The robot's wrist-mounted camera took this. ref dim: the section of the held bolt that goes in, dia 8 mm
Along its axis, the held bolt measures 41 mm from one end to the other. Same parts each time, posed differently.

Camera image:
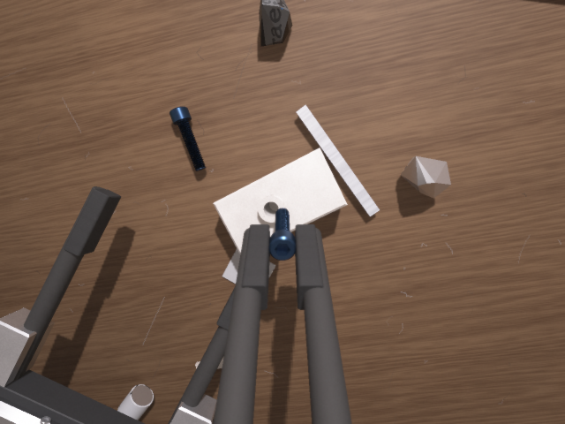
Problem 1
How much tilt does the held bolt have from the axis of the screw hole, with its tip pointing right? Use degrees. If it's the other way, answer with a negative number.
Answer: -5
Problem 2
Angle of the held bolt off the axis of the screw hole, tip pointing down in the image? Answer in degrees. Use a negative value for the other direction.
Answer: -14
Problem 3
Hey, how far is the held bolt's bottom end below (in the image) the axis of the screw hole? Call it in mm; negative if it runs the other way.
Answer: 2.4
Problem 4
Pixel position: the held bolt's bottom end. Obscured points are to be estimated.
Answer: (282, 213)
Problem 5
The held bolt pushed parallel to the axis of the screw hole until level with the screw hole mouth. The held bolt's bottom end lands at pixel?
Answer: (282, 213)

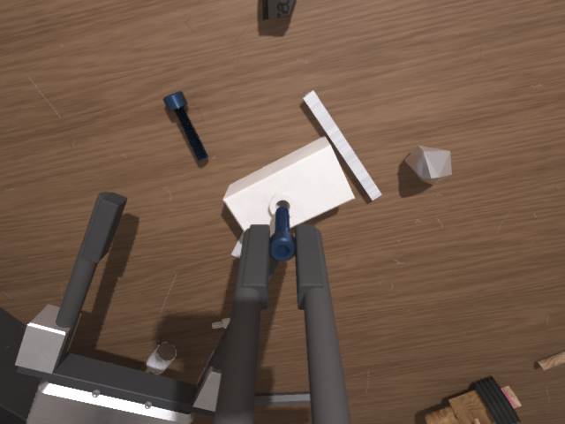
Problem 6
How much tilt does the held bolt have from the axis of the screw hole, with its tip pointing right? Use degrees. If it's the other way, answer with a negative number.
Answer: 0
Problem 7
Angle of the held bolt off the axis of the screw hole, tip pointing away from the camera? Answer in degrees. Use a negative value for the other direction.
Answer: 0
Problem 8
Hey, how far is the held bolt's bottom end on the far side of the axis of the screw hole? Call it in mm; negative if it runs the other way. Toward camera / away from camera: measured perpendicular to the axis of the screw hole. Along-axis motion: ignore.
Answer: 0.1
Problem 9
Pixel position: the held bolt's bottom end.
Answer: (282, 212)
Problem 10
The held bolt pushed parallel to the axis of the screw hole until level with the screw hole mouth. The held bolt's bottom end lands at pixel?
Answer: (282, 207)

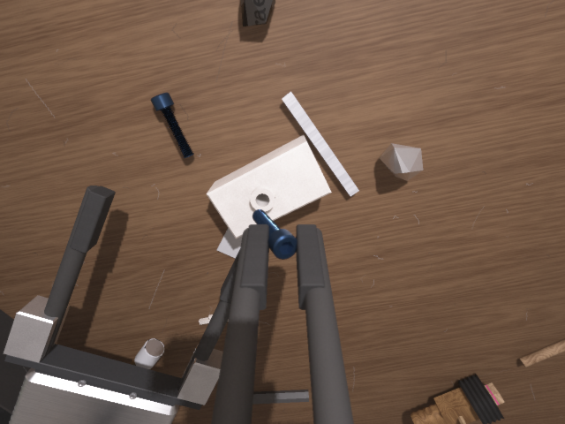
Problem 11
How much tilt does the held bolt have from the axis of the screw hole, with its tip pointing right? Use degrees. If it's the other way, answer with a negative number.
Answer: -21
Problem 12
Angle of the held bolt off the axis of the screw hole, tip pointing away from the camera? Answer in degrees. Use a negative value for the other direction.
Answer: 5
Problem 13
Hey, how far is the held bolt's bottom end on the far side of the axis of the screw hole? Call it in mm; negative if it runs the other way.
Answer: 1.9
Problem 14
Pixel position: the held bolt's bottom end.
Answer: (258, 215)
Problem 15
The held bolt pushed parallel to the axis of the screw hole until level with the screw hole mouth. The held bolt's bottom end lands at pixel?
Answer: (260, 202)

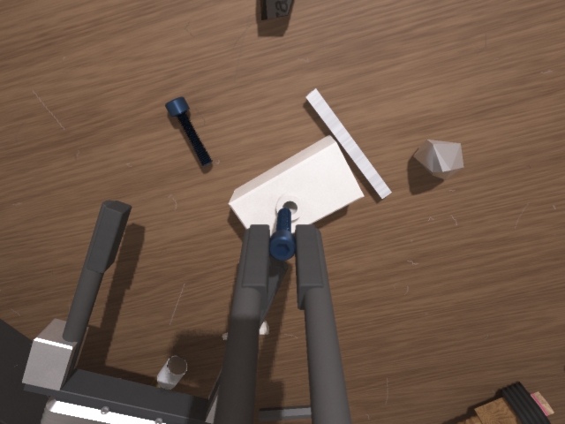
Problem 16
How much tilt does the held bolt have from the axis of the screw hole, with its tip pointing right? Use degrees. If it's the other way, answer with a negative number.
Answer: 2
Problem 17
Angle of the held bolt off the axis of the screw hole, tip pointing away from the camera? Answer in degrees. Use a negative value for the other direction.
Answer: 0
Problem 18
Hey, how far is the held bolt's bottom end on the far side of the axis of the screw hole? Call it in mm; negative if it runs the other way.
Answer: 2.5
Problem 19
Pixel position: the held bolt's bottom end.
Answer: (284, 213)
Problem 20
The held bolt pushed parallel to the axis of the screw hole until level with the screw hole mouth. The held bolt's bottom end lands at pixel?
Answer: (284, 212)

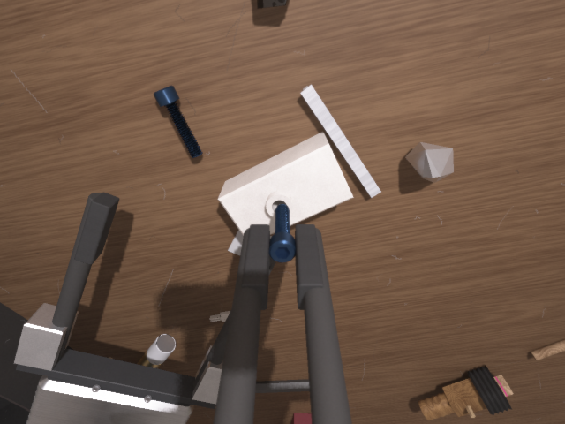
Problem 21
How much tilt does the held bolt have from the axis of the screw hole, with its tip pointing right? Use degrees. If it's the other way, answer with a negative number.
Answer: 0
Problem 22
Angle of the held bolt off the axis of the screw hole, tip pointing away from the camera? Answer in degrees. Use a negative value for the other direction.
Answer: 0
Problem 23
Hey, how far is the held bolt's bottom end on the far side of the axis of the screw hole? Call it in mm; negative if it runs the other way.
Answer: 0.0
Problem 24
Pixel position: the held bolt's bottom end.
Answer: (282, 209)
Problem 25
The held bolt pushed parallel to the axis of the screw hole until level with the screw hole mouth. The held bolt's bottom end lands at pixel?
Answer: (282, 206)

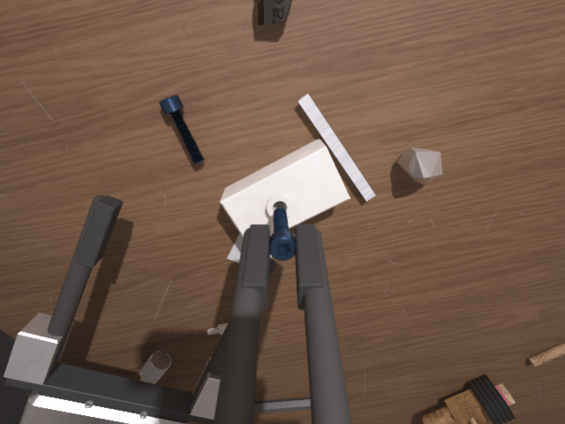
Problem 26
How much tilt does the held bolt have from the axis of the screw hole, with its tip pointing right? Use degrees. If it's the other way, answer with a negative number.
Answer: 0
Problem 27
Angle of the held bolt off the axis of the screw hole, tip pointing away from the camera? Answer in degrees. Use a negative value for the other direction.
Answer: 0
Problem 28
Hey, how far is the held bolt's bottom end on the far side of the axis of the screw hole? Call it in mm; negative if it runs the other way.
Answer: -0.1
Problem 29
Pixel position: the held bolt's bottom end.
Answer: (279, 213)
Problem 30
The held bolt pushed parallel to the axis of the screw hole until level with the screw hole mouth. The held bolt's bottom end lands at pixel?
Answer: (279, 207)
